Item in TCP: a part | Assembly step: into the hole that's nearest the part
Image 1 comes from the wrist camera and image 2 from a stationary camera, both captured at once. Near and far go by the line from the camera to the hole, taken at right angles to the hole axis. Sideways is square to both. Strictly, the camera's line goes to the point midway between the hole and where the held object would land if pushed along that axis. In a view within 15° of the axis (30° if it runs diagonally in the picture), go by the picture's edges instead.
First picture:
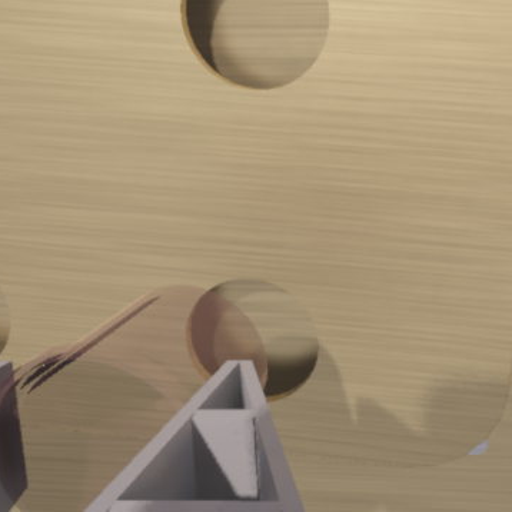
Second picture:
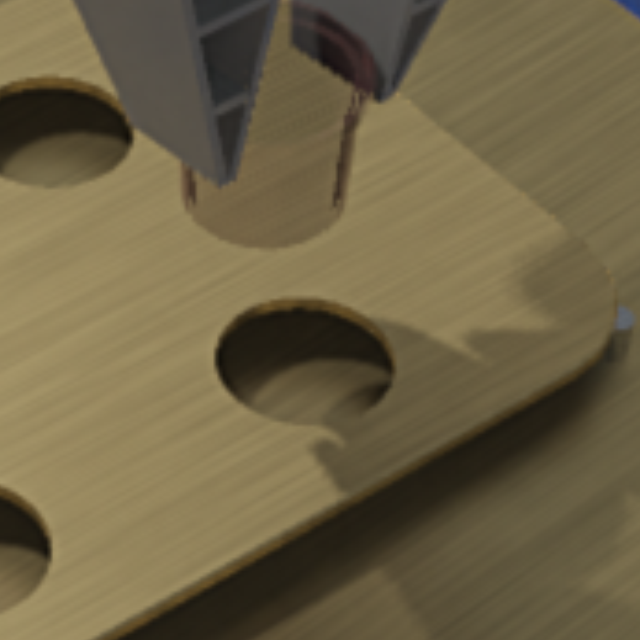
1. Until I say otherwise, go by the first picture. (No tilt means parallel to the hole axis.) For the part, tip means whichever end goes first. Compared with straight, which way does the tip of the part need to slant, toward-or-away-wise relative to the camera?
Away from the camera

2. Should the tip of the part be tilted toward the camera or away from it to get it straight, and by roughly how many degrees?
Away from the camera, 4.2°

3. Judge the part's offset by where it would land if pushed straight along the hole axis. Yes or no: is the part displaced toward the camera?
Yes

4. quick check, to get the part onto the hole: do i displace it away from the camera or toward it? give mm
away from the camera, 8.9 mm

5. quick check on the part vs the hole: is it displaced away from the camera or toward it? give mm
toward the camera, 8.9 mm

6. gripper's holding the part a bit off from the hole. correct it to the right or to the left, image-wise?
to the right

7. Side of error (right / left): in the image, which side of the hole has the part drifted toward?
Left

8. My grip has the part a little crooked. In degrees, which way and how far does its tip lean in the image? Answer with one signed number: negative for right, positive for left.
-1.6°

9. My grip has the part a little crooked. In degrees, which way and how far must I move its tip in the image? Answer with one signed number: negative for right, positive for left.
1.6°
